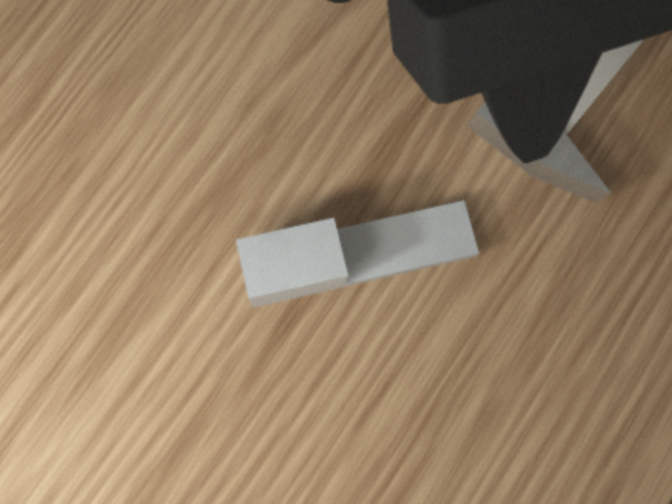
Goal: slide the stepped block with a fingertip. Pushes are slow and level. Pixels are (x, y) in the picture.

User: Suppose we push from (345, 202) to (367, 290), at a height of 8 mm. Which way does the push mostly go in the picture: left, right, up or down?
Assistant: down

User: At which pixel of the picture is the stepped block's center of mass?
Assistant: (326, 258)

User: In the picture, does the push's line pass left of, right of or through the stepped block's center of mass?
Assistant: Right of it

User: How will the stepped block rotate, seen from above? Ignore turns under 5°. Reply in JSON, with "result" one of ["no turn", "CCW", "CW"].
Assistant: {"result": "CW"}
